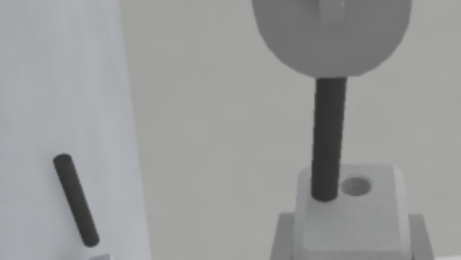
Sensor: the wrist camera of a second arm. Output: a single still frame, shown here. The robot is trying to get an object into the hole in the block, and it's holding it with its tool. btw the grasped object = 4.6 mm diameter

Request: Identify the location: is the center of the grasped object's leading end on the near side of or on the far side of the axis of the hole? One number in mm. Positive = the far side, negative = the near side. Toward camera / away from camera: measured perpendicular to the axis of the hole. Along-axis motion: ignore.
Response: -4.2
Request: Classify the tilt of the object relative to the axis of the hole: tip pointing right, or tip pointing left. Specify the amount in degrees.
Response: 3 deg left
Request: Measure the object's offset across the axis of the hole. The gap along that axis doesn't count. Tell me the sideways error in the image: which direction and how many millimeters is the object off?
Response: Left, 5.4 mm
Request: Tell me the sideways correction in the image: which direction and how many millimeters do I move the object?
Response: Right, 5.4 mm
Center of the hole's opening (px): (355, 184)
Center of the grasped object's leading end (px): (324, 193)
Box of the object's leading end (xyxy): [310, 184, 337, 202]
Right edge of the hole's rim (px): (371, 184)
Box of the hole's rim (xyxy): [340, 175, 371, 194]
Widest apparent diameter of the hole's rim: 31 px
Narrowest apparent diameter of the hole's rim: 19 px
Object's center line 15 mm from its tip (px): (329, 116)
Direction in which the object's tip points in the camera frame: [-0.06, 0.74, 0.67]
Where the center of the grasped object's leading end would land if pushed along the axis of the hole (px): (324, 199)
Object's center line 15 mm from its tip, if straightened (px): (323, 115)
